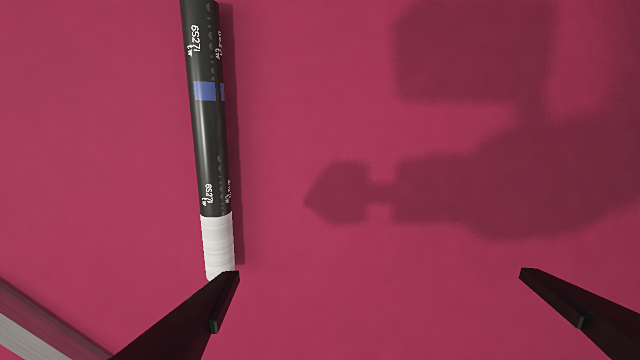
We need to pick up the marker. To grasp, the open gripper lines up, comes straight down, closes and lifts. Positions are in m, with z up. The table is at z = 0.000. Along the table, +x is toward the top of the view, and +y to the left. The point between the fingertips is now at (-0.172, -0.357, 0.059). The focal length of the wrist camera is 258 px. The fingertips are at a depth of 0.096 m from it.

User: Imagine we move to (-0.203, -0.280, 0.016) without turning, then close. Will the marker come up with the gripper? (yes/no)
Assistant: no

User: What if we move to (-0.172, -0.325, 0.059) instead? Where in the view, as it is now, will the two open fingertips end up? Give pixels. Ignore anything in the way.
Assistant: (153, 276) and (435, 273)

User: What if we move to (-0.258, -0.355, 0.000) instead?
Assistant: (272, 328) and (423, 326)

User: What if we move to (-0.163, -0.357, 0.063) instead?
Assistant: (234, 261) and (533, 258)

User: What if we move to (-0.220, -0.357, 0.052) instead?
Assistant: (253, 357) and (484, 353)

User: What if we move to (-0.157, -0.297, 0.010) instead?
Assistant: (150, 193) and (345, 193)

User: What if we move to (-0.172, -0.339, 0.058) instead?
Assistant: (193, 273) and (471, 270)
